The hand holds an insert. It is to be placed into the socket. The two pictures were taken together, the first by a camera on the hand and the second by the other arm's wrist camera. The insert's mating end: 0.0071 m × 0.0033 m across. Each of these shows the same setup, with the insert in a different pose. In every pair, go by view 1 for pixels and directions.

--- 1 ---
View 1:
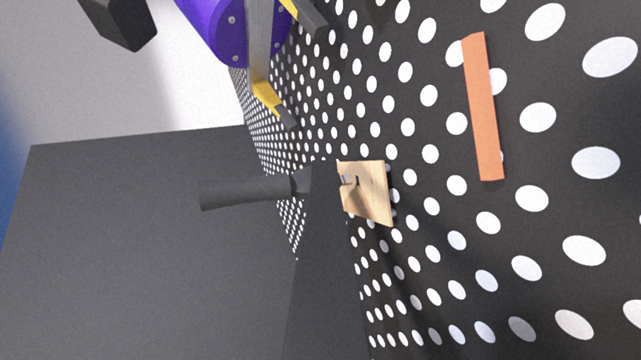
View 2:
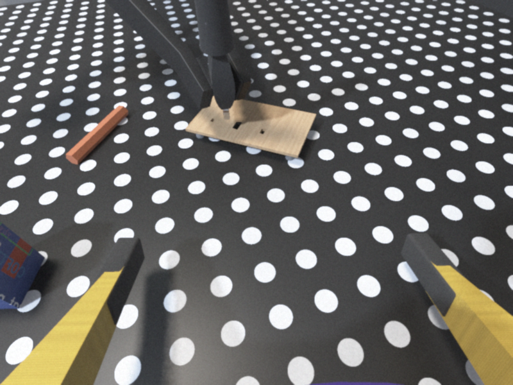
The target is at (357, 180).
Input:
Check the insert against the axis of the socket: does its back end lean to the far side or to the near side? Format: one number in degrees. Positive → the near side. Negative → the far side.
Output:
-2

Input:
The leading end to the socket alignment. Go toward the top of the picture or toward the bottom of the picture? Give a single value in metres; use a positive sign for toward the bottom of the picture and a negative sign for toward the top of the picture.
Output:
0.0021
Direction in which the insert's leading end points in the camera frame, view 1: [0.92, -0.10, 0.39]

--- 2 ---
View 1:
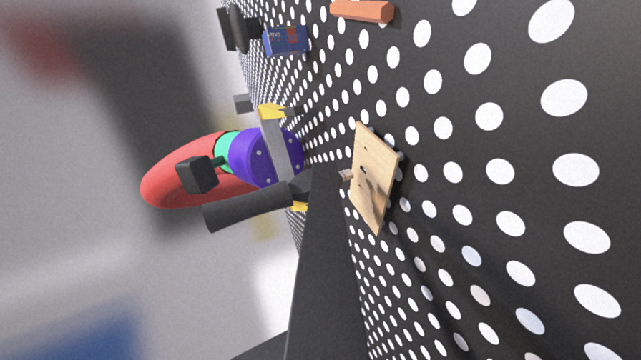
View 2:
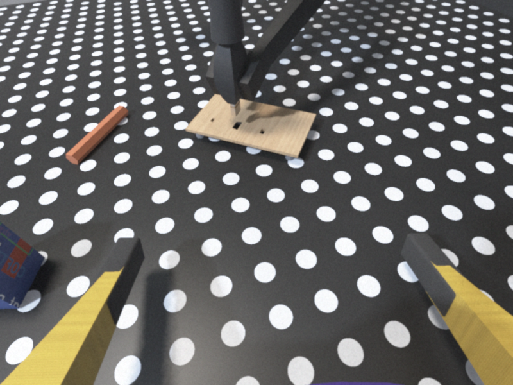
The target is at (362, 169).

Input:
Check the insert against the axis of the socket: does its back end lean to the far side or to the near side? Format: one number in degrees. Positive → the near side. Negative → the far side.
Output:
0

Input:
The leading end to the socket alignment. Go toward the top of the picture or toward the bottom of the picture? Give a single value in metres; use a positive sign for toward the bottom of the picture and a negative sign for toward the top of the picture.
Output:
0.0000
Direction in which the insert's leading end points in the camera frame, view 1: [0.90, -0.29, 0.32]

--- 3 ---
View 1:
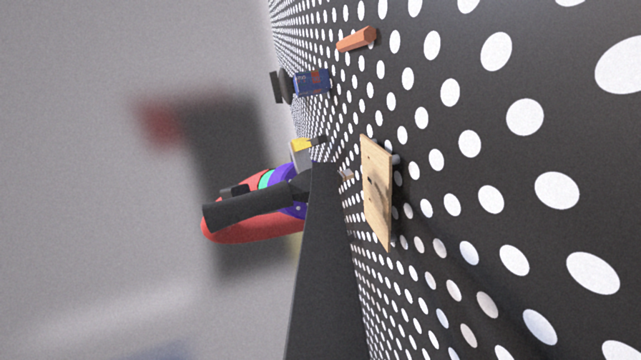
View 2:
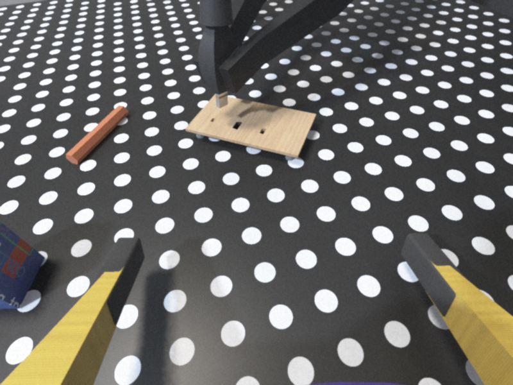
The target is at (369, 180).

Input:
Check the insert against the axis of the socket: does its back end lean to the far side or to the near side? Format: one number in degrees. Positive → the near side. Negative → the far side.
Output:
9

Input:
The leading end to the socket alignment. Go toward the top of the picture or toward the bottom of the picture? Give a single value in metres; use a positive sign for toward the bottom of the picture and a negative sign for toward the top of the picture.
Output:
0.0071
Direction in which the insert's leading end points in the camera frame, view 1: [0.90, -0.29, 0.32]

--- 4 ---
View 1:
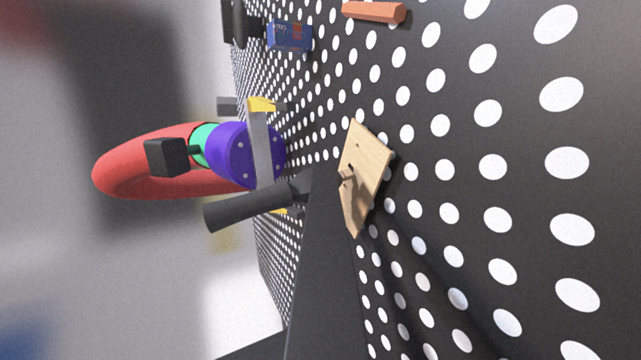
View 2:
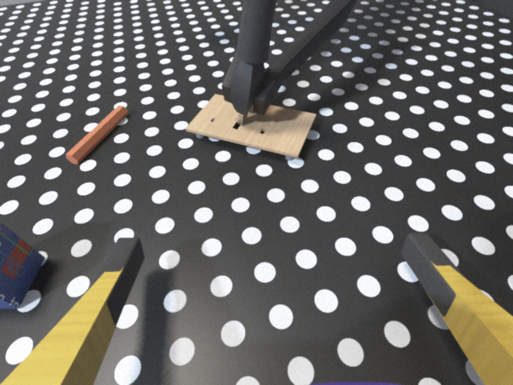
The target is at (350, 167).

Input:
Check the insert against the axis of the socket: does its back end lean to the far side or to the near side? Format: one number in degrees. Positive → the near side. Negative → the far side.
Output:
-7

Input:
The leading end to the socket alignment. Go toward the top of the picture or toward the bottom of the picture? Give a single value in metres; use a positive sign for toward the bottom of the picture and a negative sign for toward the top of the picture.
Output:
-0.0035
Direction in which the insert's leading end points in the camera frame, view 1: [0.90, -0.29, 0.32]

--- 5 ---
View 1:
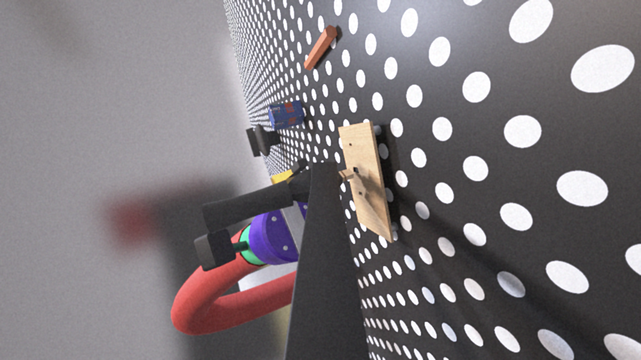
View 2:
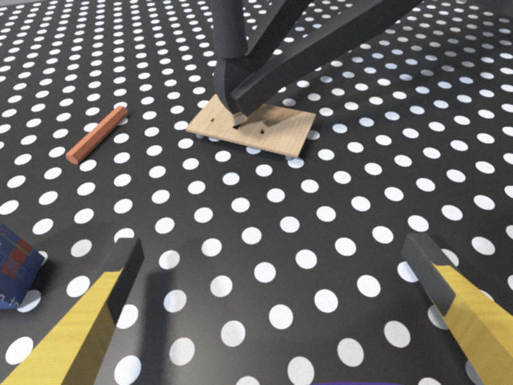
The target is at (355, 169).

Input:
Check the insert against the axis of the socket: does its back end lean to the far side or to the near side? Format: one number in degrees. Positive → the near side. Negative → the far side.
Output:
0

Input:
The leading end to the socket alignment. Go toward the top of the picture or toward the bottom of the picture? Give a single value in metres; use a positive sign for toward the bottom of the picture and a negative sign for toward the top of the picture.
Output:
-0.0011
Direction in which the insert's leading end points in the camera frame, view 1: [0.90, -0.29, 0.32]
